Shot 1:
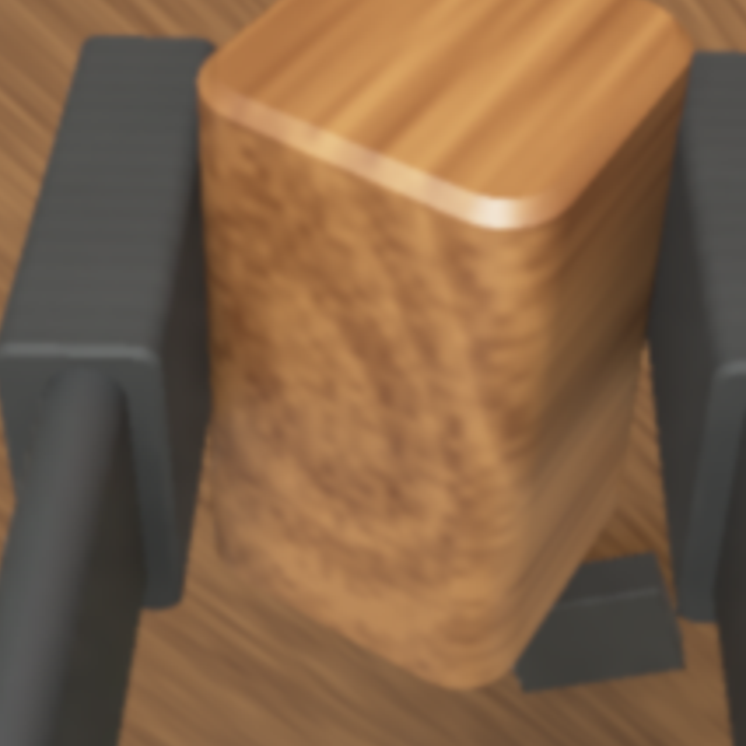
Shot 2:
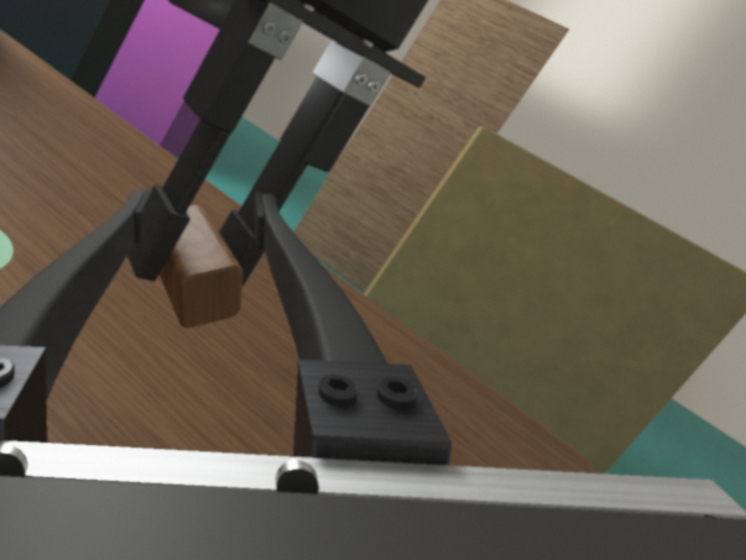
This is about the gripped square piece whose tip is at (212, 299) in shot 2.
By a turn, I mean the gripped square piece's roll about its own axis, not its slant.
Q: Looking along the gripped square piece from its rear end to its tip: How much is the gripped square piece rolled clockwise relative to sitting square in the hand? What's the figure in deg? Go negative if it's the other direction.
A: 30

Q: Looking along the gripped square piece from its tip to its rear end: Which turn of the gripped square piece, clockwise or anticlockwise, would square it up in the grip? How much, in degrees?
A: 30 degrees clockwise
